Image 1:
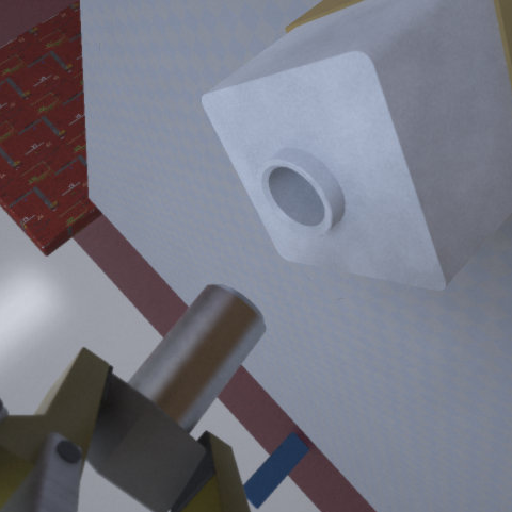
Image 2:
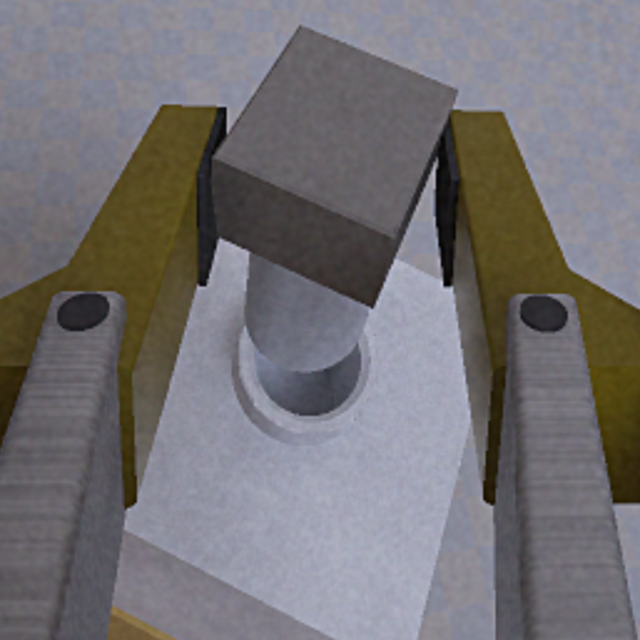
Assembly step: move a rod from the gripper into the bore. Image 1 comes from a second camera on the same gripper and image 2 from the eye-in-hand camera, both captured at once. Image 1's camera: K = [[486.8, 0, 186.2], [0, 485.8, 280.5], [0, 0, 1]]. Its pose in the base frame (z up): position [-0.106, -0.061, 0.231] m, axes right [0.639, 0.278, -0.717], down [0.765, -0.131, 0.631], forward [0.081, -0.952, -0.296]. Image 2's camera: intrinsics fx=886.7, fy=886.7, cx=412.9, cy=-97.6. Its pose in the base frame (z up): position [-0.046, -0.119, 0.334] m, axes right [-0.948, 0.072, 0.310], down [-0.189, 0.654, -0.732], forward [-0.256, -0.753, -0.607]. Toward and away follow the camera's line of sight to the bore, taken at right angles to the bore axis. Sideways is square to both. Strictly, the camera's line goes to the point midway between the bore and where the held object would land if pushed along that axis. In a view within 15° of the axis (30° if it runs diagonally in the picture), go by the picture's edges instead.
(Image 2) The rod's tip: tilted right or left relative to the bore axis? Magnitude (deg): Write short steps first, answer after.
Tip at [305, 312]
50 mm back along its center line: [337, 146]
If it were straight, that would be at [390, 149]
The difference has a component of 47.0 px left
At about 7.27 px/mm, that's 47.0 / 7.27 = 6.5 mm
Its back end leans asin(6.5 / 50) = 7° that way, so its tip points right
Answer: 7° right
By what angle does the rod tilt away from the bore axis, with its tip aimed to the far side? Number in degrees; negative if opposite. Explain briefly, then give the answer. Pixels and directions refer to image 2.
If it were straight, the rod would be seen about 28° from end-on
It's seen about 25° from end-on
Its back end leans 28 - 25 = 3° to the near side, so its tip points to the far side
Answer: 3
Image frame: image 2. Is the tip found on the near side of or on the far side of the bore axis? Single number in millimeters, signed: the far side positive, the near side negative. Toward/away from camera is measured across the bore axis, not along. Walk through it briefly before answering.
Image 2: tip at [305, 312], bore at [310, 353]
Image 1: tip at [239, 304], bore at [292, 200]
Let g be the gap along the axis, d the offset away from image 2's camera, and s the offset to the right in image 2
s ≈ -4.6 mm
In image 2 it looks 4.9 mm out along the axis: 0.44 g + 0.9 d + 0.02 s = 4.9
In image 1 it looks 29.9 mm out along the axis: 0.84 g + 0.44 d - 0.3 s = 29.9
Solving: g = 41.7 mm, d = -14.9 mm
Answer: -14.9
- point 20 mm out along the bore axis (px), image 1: [250, 237]
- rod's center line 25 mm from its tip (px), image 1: [184, 373]
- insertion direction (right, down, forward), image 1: [0.72, -0.63, 0.30]
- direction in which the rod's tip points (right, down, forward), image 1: [0.61, -0.74, 0.28]
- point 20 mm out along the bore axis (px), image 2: [334, 311]
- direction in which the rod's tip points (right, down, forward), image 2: [-0.17, 0.75, 0.64]
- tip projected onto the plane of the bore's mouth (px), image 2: [256, 405]
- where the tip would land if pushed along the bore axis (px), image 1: [331, 217]
